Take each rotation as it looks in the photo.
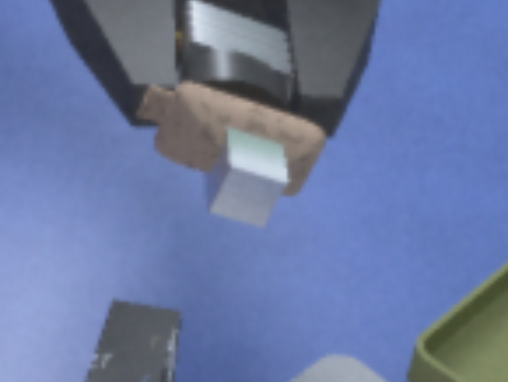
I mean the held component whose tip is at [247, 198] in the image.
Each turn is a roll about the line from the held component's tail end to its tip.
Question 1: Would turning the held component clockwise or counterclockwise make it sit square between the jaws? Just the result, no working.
counterclockwise
